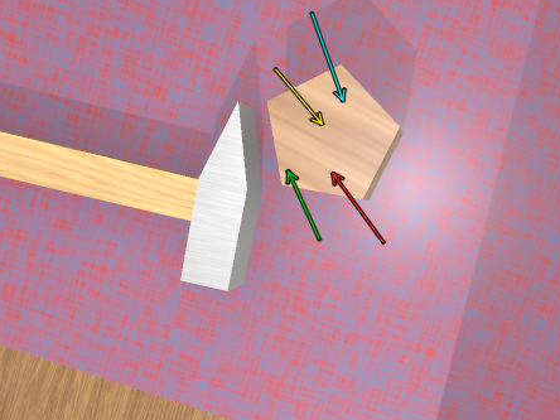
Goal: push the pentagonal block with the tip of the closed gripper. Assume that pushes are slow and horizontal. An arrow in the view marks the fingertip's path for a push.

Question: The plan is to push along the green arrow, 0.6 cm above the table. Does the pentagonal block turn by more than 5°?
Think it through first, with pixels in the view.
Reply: The push goes from (319, 239) to (288, 171).
In the view, it goes mostly up.
The center of mass is at (336, 139).
The push's line passes left of the center of mass.
Pushing up, left of the center of mass, turns it clockwise.
Answer: Yes.
